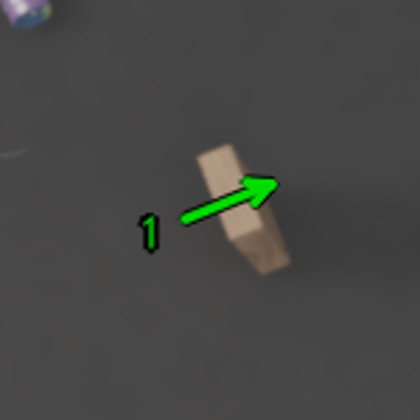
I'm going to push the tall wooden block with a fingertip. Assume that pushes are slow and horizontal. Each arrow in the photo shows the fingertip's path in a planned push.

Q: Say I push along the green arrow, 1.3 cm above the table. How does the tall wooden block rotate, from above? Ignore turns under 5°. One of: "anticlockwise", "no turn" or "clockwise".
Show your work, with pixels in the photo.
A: The push goes from [185, 219] to [271, 184].
In the photo, it goes mostly right.
The center of mass is at [246, 212]. Projected to the push's height, it's at [255, 223].
The push's line passes above the center of mass.
Pushing right, above the center of mass, turns it clockwise.
Answer: clockwise
